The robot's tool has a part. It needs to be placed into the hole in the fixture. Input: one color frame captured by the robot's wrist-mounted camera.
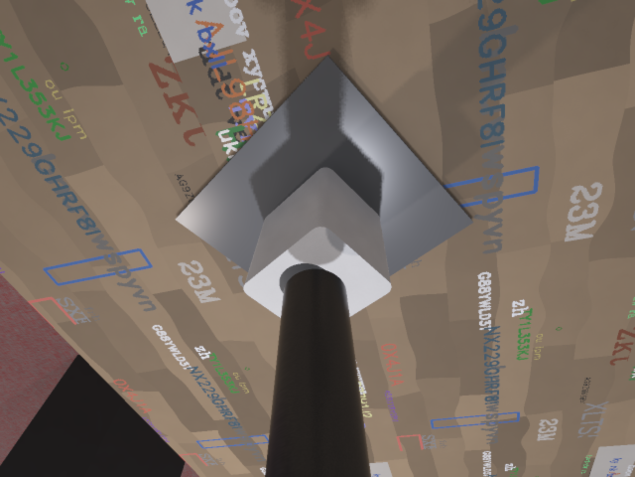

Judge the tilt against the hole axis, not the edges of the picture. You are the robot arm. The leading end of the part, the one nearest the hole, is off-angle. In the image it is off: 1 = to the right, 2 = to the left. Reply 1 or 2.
2
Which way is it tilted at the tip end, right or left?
left
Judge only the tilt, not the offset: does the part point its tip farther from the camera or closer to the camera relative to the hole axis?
Farther
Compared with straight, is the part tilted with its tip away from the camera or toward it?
It's tilted with its tip away from the camera.
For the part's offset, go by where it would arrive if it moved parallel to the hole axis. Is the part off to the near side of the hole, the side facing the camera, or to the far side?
near
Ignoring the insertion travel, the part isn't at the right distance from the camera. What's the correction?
Move it farther from the camera.
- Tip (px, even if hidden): [314, 291]
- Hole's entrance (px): [306, 284]
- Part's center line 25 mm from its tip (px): [315, 331]
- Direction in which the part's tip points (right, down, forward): [-0.02, -0.51, 0.86]
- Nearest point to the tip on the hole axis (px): [303, 315]
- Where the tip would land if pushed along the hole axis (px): [317, 261]
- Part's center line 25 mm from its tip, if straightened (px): [311, 334]
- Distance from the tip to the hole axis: 16.9 mm
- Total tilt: 5.8°
